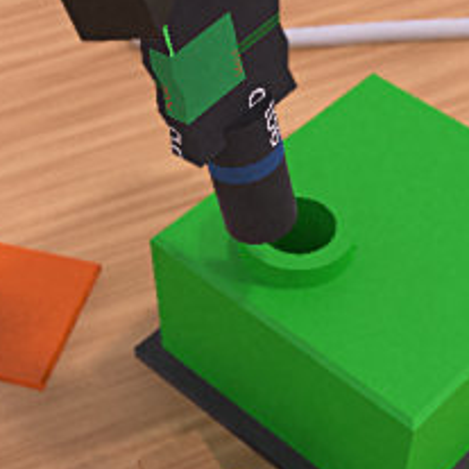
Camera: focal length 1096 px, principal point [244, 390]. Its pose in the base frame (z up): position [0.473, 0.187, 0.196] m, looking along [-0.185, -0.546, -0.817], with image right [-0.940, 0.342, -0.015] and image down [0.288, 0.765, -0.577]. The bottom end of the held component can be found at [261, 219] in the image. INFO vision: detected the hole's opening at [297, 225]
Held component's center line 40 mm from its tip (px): [210, 22]
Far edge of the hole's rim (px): [297, 197]
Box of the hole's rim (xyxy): [258, 197, 336, 254]
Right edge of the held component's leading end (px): [296, 215]
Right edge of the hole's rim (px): [336, 225]
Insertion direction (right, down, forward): [0.02, 0.58, 0.82]
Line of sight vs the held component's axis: 48 degrees
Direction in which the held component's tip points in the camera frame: [0.20, 0.61, 0.77]
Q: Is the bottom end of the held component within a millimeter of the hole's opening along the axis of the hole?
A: No
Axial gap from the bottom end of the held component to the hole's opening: 11 mm
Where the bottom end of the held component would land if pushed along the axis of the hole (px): [261, 262]
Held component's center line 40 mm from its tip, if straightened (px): [260, 26]
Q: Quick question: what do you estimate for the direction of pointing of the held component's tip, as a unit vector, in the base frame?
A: [-0.16, 0.11, -0.98]
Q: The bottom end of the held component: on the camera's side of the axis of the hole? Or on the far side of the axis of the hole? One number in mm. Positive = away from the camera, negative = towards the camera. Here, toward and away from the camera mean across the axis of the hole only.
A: -10
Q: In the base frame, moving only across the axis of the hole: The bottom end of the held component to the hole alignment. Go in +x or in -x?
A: -x
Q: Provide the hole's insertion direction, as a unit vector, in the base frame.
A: [0.00, 0.00, -1.00]
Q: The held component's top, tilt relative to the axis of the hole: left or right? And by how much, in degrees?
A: Left, 11 degrees
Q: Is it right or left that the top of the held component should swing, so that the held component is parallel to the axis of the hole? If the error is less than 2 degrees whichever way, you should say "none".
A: Right
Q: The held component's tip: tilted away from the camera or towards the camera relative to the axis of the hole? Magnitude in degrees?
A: Towards, 3 degrees
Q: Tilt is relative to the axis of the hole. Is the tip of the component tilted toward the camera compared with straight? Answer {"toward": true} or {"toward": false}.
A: {"toward": true}
